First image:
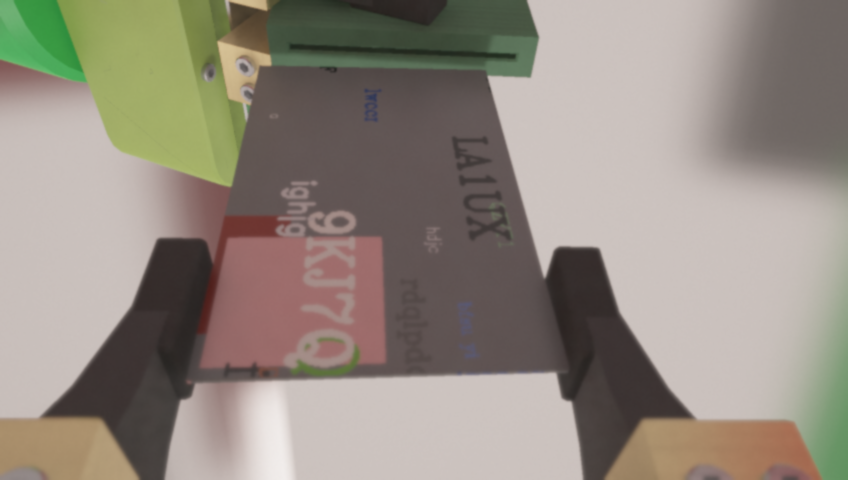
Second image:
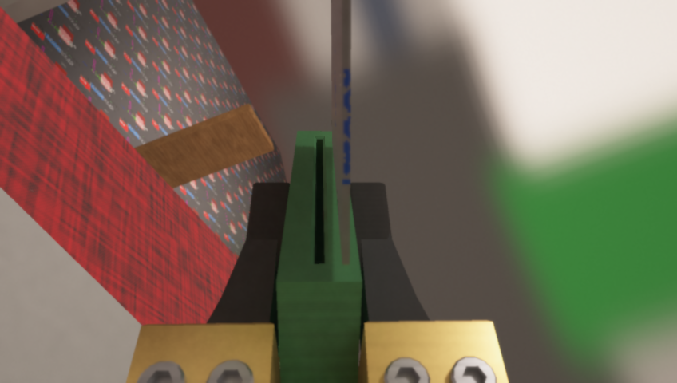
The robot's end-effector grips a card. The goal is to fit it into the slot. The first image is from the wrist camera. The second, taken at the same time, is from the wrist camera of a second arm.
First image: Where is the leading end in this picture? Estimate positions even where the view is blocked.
x=374, y=68
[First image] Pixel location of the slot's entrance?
x=404, y=52
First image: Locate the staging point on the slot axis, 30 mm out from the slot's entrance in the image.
x=404, y=125
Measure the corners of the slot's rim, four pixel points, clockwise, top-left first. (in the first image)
x=292, y=44, x=513, y=54, x=512, y=60, x=292, y=50
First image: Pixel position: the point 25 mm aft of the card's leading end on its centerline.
x=376, y=128
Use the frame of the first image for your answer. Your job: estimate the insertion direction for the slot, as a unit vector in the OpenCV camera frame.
[-0.03, -0.72, 0.70]
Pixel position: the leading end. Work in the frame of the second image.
x=338, y=184
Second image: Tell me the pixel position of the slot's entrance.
x=319, y=182
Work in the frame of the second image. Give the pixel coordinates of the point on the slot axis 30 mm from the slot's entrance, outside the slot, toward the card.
x=319, y=11
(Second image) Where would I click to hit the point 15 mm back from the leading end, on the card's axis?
x=337, y=97
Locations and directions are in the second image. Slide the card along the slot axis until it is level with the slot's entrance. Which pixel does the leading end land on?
x=338, y=198
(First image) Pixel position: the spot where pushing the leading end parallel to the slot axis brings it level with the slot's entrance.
x=375, y=63
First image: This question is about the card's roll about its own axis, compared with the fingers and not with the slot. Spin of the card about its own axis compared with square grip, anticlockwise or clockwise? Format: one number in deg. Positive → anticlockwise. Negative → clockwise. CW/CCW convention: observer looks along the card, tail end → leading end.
0
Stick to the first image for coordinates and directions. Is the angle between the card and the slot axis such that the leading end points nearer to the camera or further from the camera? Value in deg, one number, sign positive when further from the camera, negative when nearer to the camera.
1
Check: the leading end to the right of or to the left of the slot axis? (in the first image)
left
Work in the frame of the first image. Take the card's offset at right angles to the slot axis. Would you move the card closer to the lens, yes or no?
Yes
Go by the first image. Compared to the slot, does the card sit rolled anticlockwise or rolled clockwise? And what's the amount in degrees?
0 degrees
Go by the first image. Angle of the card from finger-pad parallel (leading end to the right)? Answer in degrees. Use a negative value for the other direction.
-2
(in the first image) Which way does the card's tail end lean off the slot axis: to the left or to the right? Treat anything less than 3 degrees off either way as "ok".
ok
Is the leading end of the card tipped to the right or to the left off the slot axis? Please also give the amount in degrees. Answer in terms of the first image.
2 degrees left
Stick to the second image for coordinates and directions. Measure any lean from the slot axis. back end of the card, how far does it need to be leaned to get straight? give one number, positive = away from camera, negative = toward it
-2°
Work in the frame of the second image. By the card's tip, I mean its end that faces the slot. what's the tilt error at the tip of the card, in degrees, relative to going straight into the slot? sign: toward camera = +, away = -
+2°
